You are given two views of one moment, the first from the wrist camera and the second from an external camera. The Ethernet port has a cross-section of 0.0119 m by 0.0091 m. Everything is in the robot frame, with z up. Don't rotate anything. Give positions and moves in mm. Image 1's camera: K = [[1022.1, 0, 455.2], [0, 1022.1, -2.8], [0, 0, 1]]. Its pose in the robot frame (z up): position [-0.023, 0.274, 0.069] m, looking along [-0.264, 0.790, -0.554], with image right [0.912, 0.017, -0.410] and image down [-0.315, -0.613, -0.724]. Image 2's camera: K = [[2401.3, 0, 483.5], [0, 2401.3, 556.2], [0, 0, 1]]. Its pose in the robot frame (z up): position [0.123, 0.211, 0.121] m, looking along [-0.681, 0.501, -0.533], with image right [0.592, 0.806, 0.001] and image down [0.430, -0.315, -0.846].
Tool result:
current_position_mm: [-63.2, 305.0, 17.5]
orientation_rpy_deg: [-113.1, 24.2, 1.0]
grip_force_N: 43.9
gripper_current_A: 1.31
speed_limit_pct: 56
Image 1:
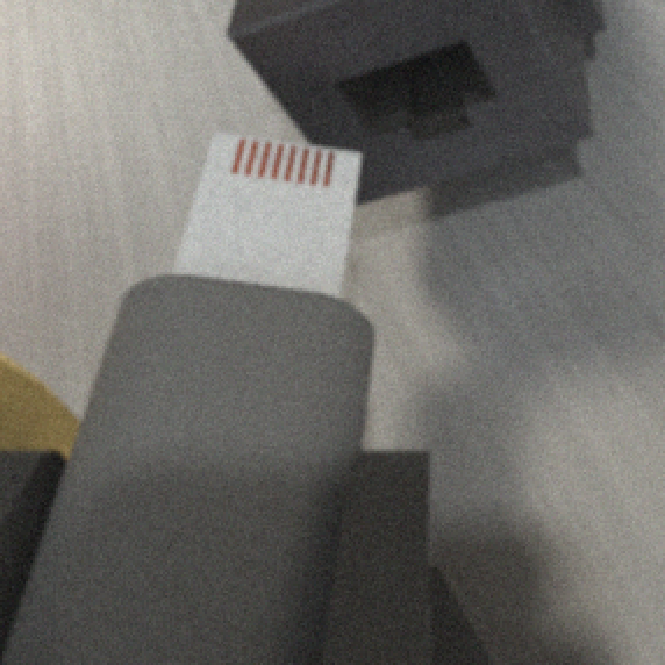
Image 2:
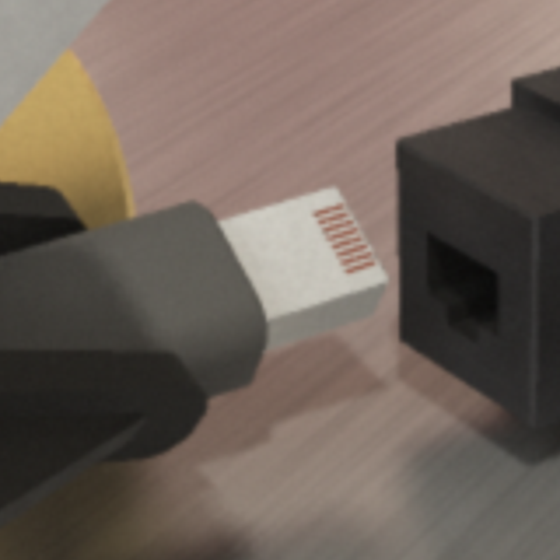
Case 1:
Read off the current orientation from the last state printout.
[-113.1, 24.2, 1.0]

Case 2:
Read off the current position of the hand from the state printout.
[-63.2, 305.0, 17.5]

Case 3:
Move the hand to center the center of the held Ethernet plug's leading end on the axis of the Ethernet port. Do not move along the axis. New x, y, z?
[-52.1, 305.0, 16.7]
